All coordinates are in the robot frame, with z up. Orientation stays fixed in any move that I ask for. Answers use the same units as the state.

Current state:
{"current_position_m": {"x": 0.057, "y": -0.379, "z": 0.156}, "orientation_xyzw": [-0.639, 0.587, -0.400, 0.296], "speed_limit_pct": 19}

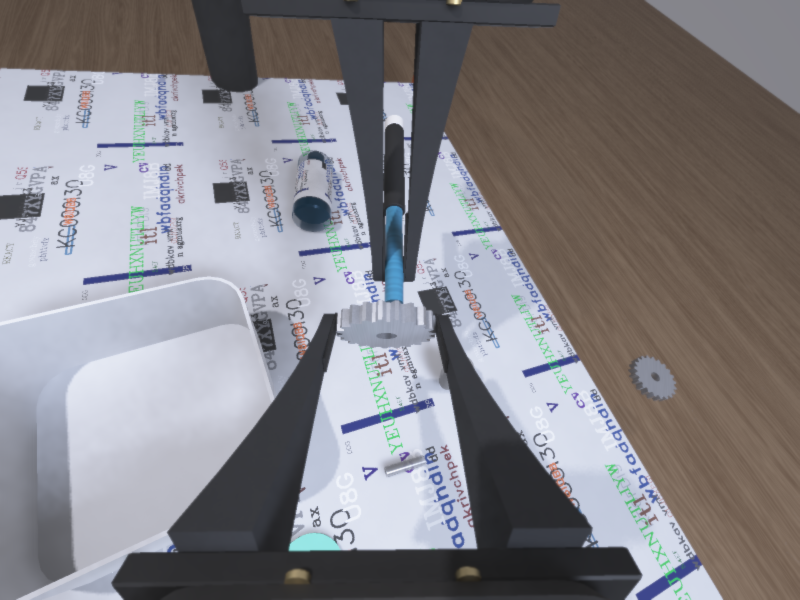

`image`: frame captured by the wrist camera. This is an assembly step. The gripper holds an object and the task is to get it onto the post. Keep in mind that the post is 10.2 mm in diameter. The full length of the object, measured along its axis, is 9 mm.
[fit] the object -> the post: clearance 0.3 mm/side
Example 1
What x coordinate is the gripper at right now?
0.057

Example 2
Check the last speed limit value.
19%
